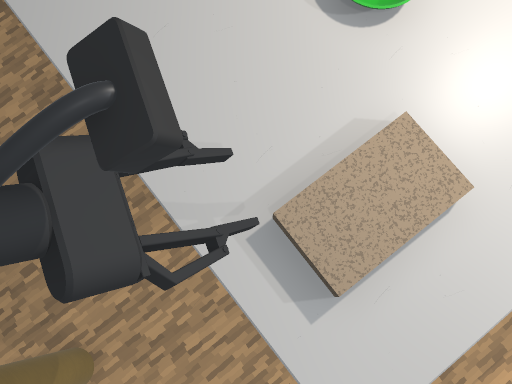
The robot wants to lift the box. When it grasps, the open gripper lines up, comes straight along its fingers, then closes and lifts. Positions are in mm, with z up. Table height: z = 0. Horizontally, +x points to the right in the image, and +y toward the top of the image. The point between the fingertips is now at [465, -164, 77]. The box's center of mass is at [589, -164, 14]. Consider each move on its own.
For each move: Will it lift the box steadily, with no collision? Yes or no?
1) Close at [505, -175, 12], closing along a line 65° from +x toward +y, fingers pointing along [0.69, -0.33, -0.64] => No
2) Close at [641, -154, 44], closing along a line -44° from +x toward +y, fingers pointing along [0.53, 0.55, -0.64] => No
